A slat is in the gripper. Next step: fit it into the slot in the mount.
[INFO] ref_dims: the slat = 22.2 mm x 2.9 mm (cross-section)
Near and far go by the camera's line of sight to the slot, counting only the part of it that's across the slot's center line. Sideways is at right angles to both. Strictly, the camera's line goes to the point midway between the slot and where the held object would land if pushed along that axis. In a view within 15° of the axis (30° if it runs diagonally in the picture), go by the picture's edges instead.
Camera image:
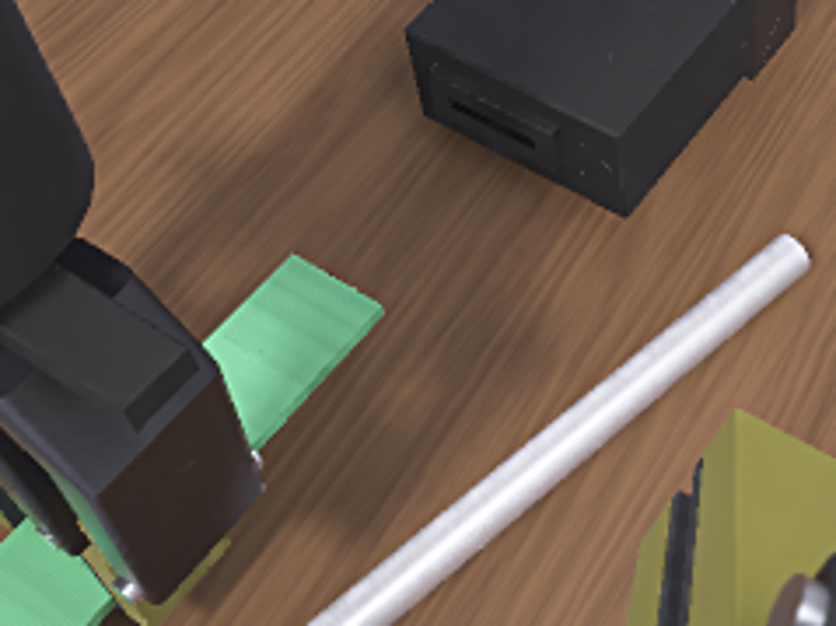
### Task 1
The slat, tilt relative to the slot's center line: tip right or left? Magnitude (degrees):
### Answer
0.3° right

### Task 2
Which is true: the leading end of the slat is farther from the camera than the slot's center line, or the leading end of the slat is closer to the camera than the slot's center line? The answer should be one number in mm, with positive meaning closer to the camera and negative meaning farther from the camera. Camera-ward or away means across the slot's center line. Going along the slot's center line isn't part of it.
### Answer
0.0

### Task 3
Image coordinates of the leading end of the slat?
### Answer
[338, 283]

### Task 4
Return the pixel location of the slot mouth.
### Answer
[491, 123]

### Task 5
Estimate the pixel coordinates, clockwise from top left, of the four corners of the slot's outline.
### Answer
[447, 96], [534, 140], [535, 150], [449, 106]

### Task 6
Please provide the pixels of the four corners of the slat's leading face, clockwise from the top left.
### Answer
[293, 253], [382, 305], [384, 313], [296, 261]

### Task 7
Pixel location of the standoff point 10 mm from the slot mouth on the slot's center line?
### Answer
[461, 155]

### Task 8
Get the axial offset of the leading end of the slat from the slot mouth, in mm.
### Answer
46.8

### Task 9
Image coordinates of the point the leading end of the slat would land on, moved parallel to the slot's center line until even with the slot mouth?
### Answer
[491, 123]
